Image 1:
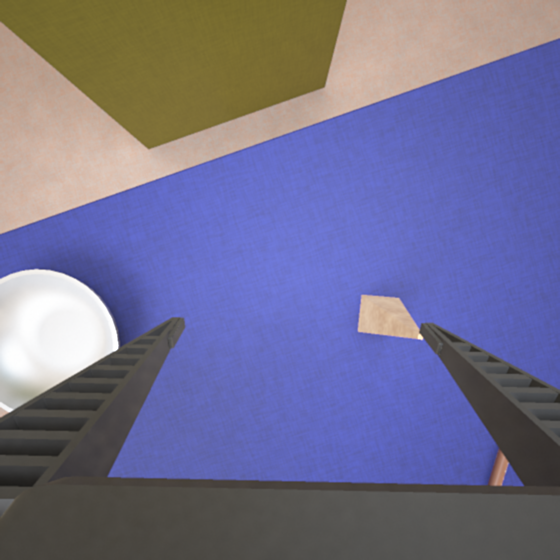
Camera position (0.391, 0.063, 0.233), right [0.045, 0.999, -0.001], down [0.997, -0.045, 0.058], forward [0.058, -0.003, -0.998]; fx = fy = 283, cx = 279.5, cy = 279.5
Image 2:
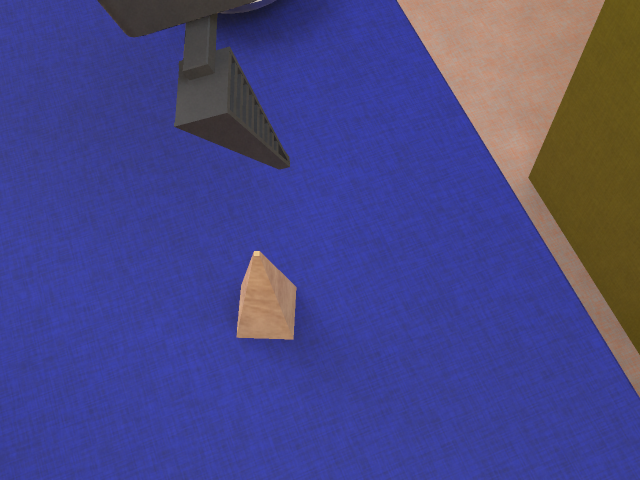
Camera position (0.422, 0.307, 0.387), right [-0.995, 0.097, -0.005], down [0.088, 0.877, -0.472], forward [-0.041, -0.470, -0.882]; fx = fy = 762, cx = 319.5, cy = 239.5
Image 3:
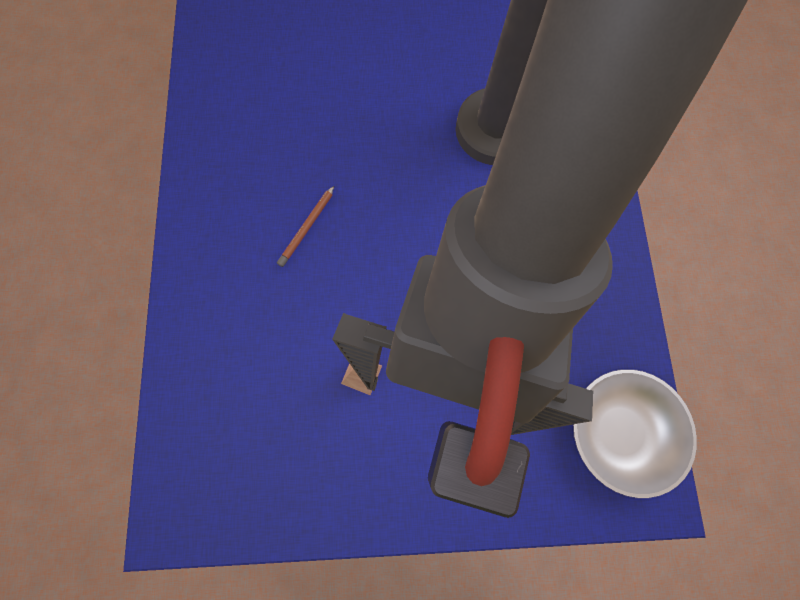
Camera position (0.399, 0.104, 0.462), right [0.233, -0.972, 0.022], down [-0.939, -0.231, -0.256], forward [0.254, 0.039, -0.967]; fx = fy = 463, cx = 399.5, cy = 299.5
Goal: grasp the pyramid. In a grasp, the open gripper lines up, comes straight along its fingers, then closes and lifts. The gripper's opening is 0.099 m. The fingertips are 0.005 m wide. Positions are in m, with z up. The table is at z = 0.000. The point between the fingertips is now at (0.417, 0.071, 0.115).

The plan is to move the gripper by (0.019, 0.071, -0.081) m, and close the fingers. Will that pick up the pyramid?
Yes.

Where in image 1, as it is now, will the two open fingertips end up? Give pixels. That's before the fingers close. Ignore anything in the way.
(324, 320) and (463, 323)
